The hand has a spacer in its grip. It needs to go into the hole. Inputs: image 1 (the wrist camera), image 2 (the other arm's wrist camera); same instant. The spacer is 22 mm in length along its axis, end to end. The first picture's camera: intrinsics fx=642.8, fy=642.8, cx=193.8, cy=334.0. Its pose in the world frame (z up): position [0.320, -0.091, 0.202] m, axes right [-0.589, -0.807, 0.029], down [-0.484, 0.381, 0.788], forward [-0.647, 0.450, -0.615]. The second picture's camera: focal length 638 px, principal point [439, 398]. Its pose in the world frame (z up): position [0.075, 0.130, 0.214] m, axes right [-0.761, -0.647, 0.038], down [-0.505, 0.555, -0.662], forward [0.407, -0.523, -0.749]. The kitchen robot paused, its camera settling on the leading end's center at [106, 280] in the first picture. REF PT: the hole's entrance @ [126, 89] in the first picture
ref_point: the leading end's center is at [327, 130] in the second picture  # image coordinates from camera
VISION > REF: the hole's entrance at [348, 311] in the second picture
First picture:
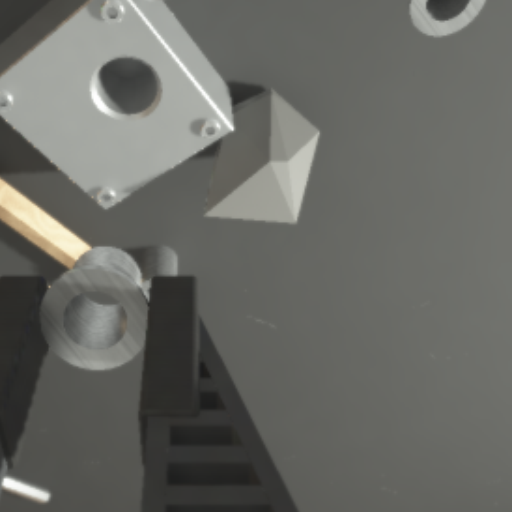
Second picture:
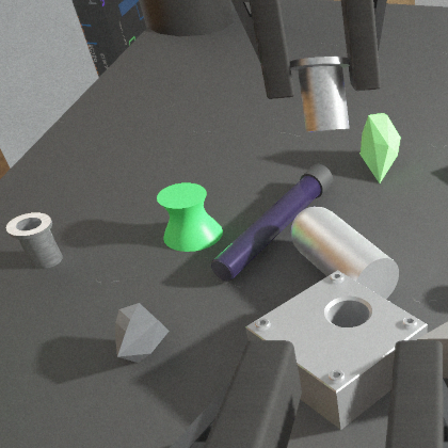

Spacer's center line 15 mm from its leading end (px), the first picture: [99, 306]
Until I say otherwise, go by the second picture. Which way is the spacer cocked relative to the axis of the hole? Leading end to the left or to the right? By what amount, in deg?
Right, 2°
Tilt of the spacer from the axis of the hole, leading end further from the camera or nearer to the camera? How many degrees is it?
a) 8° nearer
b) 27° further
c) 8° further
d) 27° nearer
d
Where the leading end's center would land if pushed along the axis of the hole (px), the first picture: [121, 77]
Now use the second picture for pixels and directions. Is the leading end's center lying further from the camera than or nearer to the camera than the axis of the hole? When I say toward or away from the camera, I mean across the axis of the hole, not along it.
Further
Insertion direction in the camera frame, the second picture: [-0.04, 0.66, 0.75]
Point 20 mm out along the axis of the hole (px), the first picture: [123, 128]
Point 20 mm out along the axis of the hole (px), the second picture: [345, 275]
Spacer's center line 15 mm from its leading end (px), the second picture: [322, 83]
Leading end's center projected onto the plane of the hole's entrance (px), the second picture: [344, 306]
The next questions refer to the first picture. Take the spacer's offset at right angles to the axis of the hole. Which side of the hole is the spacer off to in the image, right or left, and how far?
Left, 1.7 mm
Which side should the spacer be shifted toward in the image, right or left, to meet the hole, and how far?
Right, 1.7 mm
